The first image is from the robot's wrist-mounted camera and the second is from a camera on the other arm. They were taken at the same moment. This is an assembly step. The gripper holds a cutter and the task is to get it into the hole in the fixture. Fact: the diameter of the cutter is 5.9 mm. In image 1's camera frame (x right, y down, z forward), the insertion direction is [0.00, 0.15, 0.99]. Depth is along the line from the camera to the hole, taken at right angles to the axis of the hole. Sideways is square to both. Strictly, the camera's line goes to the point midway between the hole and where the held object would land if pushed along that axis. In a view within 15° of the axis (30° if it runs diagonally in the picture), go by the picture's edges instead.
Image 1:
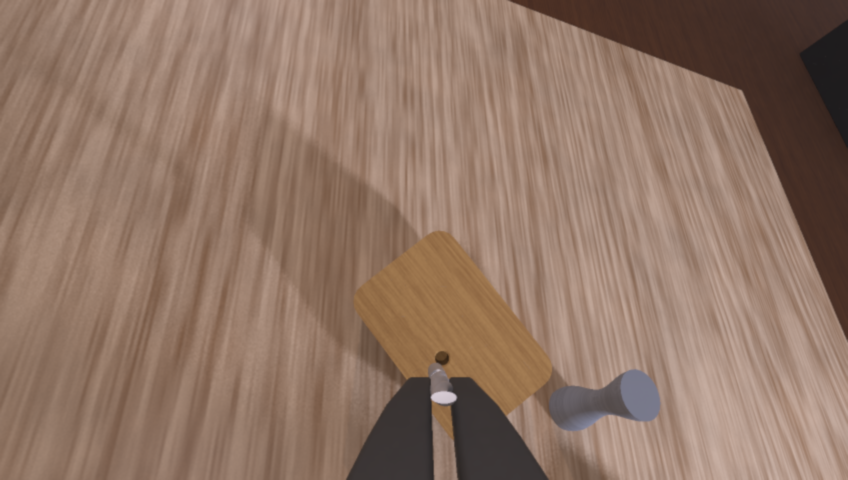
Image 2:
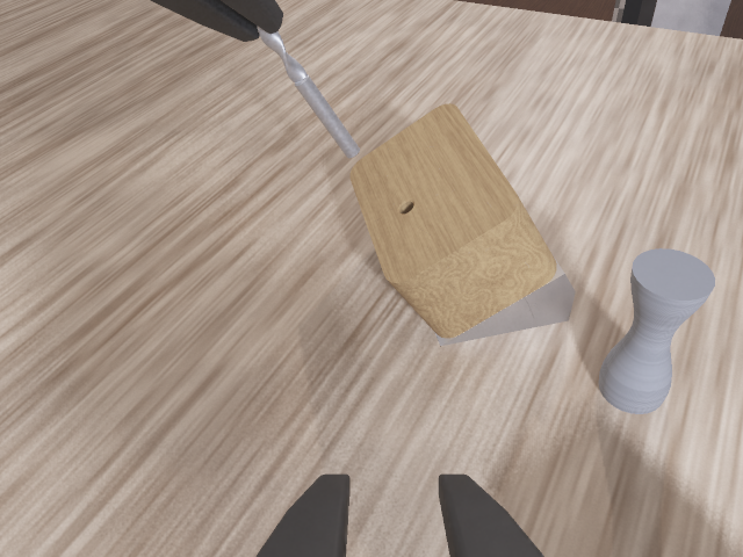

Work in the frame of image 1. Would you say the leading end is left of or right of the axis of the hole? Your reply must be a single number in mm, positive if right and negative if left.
-3.8
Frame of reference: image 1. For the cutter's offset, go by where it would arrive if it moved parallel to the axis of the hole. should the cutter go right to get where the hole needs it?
yes
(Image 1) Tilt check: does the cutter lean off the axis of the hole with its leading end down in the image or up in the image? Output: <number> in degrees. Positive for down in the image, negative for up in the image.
4
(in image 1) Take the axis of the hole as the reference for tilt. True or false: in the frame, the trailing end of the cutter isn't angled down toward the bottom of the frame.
True
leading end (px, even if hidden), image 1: x=435, y=370
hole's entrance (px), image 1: x=442, y=358
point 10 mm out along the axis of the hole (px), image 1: x=443, y=361
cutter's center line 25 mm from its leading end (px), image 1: x=437, y=376
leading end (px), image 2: x=353, y=153
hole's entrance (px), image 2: x=405, y=206
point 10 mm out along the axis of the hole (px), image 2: x=393, y=190
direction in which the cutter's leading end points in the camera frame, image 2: [0.50, 0.60, 0.62]
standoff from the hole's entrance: 33.1 mm
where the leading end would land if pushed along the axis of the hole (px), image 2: x=397, y=208
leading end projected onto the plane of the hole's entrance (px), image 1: x=433, y=360
